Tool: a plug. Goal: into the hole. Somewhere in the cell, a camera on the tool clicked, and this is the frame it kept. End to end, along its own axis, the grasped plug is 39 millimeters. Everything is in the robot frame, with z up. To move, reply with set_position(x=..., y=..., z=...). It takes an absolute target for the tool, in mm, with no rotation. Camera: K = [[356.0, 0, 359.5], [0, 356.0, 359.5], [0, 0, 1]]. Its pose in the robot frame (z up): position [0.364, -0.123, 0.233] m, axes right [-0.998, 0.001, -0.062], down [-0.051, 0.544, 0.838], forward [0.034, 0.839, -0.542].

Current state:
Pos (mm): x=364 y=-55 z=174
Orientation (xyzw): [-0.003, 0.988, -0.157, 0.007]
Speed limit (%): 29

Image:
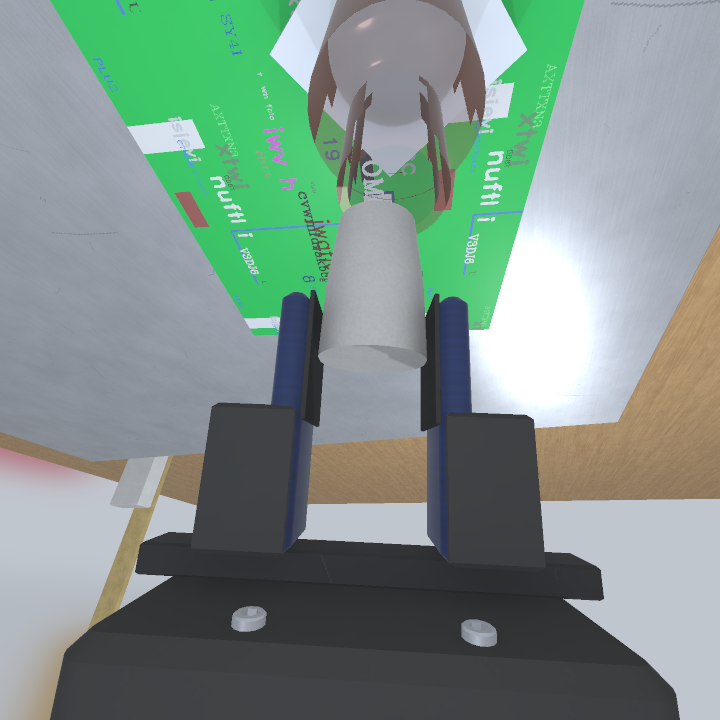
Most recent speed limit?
29%
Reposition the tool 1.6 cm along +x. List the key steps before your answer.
Now at x=364 y=-55 z=174
Move by x=16 y=0 z=0
x: 364 + 16 = 380
y: -55 + 0 = -55
z: 174 + 0 = 174
Final answer: set_position(x=380, y=-55, z=174)
